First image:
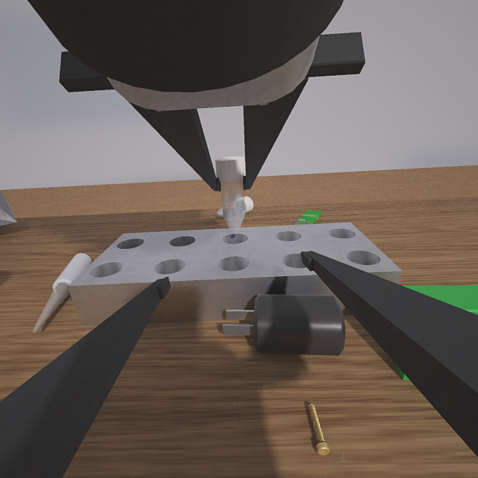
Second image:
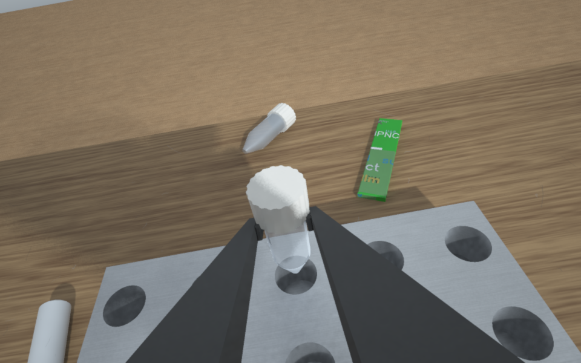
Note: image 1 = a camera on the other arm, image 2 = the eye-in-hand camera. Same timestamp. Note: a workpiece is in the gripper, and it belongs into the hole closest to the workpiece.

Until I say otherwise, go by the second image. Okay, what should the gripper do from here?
It's lined up and straight, so guide it straight in.
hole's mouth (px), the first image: [235, 238]
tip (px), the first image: [235, 233]
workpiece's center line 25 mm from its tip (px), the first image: [233, 203]
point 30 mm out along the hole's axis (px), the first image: [232, 202]
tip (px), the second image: [295, 269]
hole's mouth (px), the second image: [295, 274]
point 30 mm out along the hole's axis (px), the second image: [287, 239]
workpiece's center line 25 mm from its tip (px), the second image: [288, 240]
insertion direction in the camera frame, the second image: [0.13, 0.70, 0.70]
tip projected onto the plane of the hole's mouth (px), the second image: [296, 274]
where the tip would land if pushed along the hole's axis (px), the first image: [235, 238]
